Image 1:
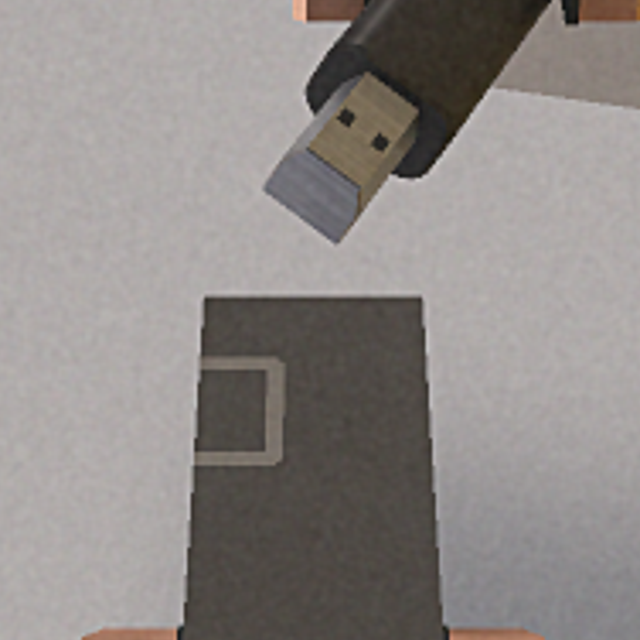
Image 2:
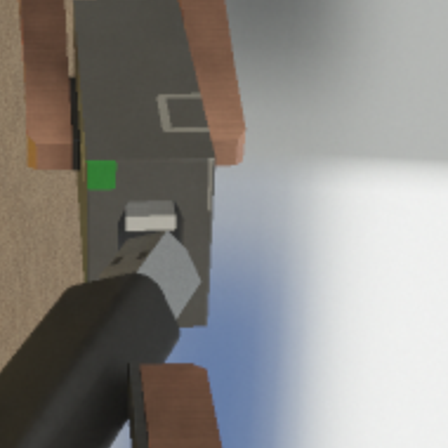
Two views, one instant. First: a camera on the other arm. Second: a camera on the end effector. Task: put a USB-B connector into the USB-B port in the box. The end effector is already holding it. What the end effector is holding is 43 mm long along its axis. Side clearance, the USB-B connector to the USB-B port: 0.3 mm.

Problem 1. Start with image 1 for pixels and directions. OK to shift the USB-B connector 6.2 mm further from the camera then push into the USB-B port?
No. Swing the USB-B connector's tail end 26 deg to the left, pivoting on its tip. Twist it 27 deg clockwise, as seen from its tail end. Then make that move, and slide it straight in.
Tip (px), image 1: (315, 194)
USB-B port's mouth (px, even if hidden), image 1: (310, 390)
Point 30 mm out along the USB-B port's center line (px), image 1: (311, 158)
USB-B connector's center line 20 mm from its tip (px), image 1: (413, 66)
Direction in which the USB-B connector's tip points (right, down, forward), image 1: [-0.44, 0.60, -0.67]
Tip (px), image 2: (160, 260)
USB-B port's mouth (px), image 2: (151, 226)
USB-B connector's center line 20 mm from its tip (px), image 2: (93, 353)
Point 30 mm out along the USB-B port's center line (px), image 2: (172, 371)
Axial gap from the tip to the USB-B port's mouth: 16.9 mm
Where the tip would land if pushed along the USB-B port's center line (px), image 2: (149, 186)
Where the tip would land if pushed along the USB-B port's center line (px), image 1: (315, 331)
